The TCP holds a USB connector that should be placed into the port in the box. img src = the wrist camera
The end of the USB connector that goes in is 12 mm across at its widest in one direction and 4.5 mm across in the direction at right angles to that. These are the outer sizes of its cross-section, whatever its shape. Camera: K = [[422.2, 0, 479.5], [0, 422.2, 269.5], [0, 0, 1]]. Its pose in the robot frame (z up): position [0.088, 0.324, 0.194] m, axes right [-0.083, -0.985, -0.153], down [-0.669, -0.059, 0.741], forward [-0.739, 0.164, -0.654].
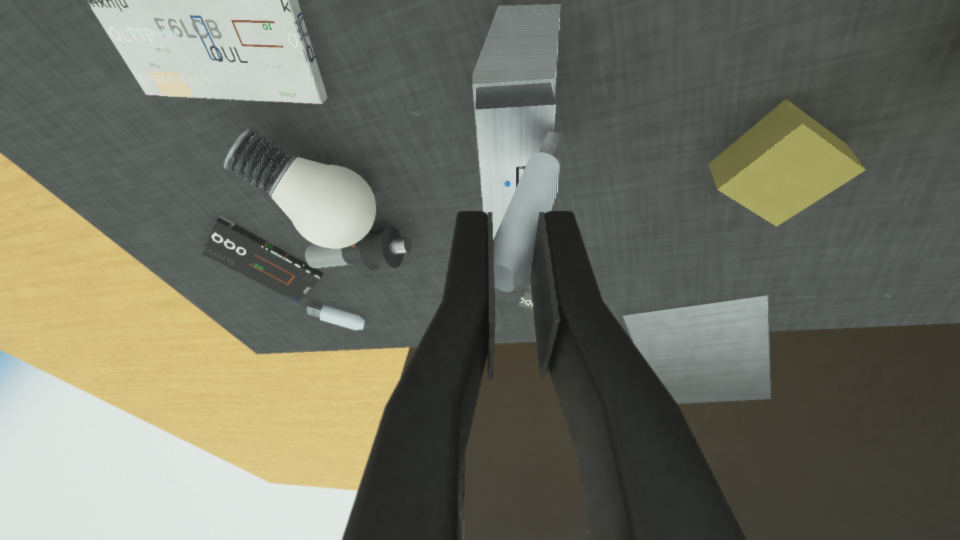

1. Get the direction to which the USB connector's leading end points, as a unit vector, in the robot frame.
[0.10, -0.20, -0.97]

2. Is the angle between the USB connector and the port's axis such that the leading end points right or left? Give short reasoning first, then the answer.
Leading end at (554, 149)
30 mm back along its center line: (525, 221)
If it were straight, that would be at (567, 215)
The difference has a component of 42.3 px left
At about 3.99 px/mm, that's 42.3 / 3.99 = 10.6 mm
Its back end leans asin(10.6 / 30) = 21° that way, so its leading end points right
=> right

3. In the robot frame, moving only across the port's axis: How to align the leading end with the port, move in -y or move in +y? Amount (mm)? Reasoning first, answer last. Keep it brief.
Move right ≈ -10.6 mm, along [0.14, -0.98, -0.14]
Move away from the camera ≈ 11.0 mm, along [-0.99, -0.14, -0.02]
y: -10.6 × -0.98 + 11.0 × -0.14 = 8.8 mm
=> 8.8 mm +y

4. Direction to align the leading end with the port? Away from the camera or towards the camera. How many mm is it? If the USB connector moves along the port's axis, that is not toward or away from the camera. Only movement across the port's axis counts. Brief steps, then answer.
Leading end at (554, 149), port at (524, 182)
Gap along the axis ≈ 1.3 mm
Pushed straight in, it lands at (553, 146)
Its miss has a component of 29.9 px towards the camera
Scale that way ≈ 2.71 px/mm
Offset = 29.9 / 2.71 = 11.0 mm
=> 11.0 mm away

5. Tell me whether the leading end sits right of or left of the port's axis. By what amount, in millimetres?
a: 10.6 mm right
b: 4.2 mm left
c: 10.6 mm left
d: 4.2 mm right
a

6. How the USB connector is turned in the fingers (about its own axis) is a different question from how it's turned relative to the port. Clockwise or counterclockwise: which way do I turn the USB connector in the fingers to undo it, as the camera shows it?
clockwise

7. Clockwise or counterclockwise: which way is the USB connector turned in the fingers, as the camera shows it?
counterclockwise

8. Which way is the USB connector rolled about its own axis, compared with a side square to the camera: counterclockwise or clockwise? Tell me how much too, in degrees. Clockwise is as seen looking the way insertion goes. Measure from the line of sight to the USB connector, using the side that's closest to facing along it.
15 degrees counterclockwise

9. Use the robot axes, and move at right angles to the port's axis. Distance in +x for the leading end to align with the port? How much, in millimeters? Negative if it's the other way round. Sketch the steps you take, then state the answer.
Move right ≈ -10.6 mm, along [0.14, -0.98, -0.14]
Move away from the camera ≈ 11.0 mm, along [-0.99, -0.14, -0.02]
x: -10.6 × 0.14 + 11.0 × -0.99 = -12.4 mm
=> -12.4

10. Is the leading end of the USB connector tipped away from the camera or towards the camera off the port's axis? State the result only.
towards

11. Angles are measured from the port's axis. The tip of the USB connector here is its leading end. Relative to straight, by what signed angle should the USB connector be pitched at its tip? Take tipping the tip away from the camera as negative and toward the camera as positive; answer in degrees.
-3°

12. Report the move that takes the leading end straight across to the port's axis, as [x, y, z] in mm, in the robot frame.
[-12.4, 8.8, 1.3]
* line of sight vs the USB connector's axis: 40 degrees
